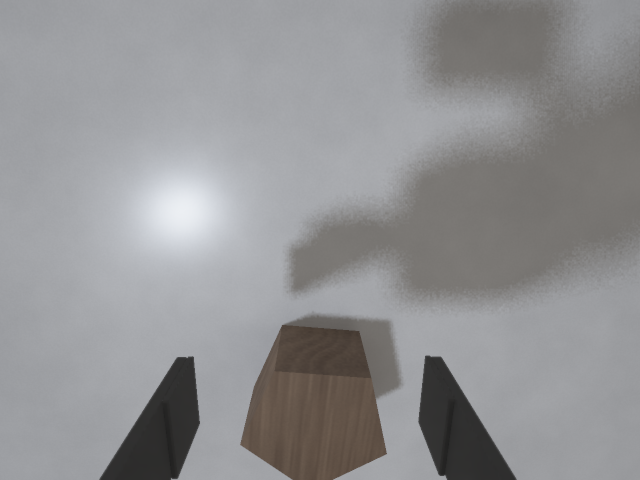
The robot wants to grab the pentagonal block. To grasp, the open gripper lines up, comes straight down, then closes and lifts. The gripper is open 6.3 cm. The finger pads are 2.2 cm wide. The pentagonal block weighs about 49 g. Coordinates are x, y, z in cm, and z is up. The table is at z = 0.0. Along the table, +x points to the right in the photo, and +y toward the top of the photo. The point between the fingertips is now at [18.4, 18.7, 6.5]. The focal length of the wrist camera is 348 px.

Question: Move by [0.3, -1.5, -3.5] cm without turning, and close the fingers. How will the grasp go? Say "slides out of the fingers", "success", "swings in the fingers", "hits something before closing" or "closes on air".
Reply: success
